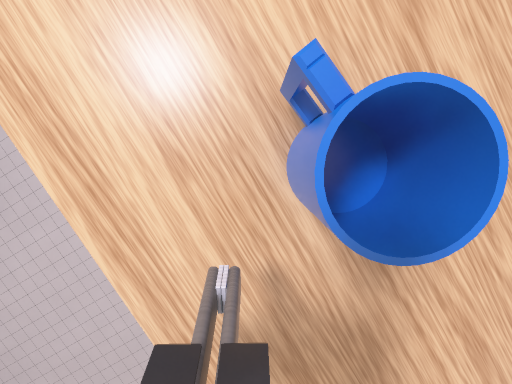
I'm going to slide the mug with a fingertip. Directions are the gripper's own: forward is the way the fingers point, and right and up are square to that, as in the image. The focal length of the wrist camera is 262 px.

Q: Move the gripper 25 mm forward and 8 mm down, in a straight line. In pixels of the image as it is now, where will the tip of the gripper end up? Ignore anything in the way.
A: (230, 256)

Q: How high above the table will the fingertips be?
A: 43 mm

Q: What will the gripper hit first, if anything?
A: Nothing

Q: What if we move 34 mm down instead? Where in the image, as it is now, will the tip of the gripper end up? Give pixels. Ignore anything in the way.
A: (228, 327)

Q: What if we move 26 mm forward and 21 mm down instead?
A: (231, 273)

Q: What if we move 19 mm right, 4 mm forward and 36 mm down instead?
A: (264, 323)

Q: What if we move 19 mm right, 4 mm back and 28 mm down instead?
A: (264, 324)
